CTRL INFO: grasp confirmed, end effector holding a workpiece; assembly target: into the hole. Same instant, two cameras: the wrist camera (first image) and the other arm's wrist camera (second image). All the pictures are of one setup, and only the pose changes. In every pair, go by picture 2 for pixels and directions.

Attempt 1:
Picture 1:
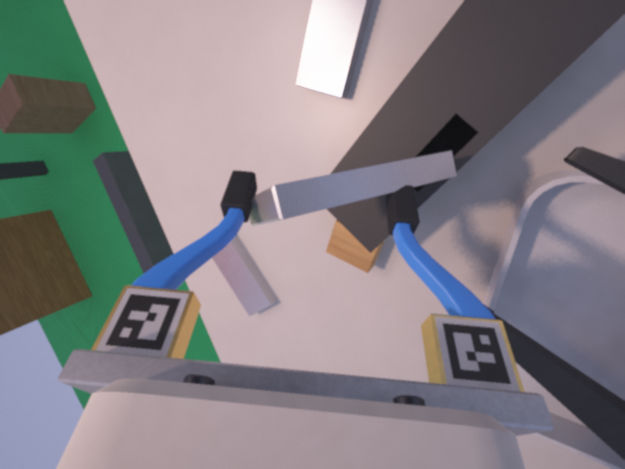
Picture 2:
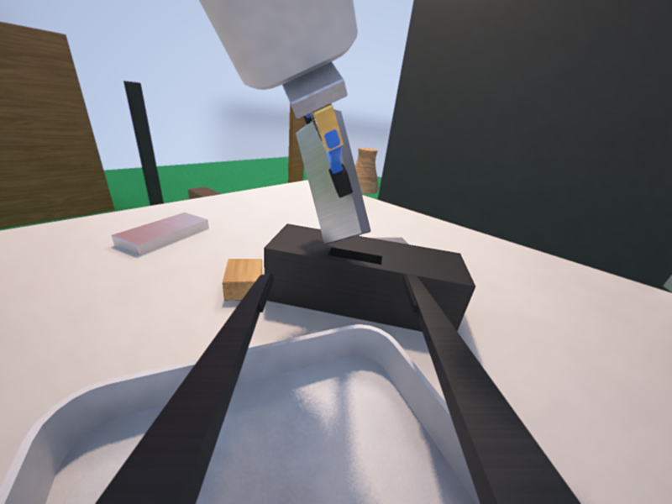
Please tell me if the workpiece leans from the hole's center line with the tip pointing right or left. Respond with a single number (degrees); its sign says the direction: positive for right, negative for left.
23
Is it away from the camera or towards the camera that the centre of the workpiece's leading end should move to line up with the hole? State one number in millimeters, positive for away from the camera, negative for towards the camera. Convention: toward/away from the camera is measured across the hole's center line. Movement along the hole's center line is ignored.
1.3
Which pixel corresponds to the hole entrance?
(355, 255)
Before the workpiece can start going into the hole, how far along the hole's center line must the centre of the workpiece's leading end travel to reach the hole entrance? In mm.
11.1 mm

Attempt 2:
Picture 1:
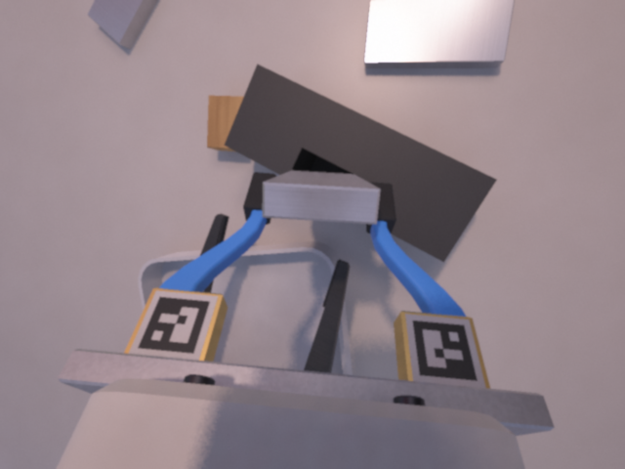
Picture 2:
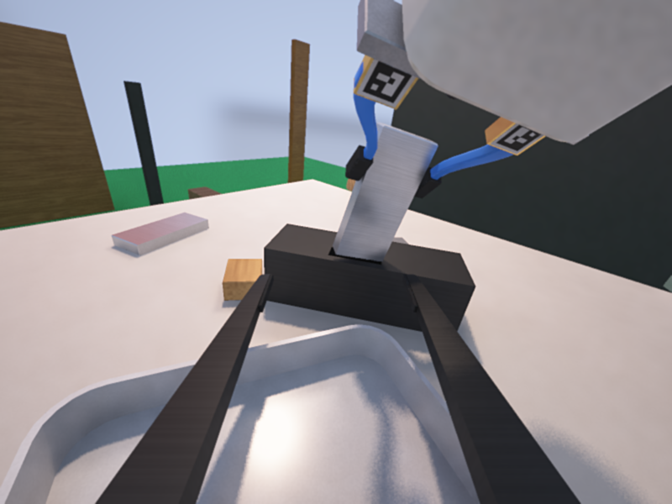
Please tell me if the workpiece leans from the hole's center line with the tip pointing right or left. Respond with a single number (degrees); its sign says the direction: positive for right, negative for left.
-12
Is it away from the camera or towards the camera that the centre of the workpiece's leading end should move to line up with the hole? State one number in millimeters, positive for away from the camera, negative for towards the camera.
4.5
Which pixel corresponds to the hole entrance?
(355, 255)
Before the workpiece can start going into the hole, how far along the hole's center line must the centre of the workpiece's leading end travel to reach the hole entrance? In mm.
3.2 mm

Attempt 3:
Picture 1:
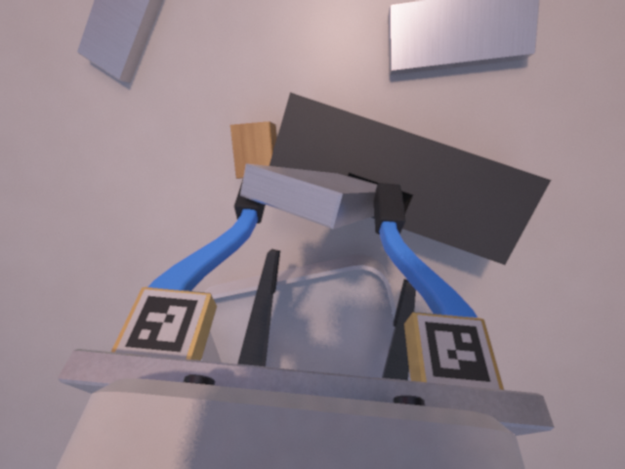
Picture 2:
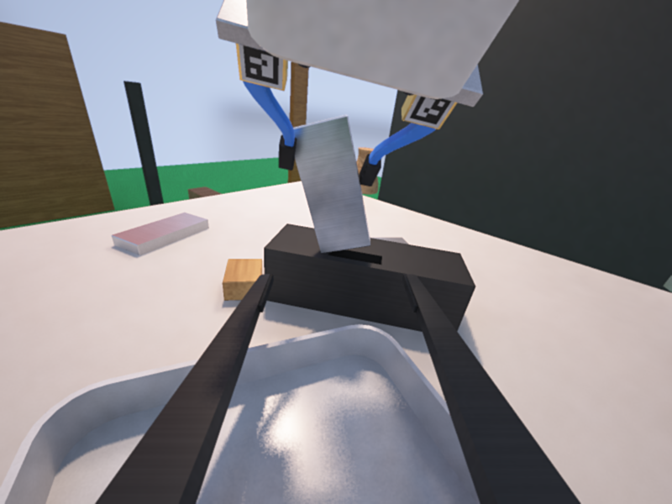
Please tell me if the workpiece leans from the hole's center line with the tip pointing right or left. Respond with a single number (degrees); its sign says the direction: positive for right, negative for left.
19
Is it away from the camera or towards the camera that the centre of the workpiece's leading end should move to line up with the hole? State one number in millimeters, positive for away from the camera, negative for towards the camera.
-0.4
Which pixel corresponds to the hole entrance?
(355, 255)
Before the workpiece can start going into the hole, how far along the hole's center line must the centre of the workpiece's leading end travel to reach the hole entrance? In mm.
4.9 mm
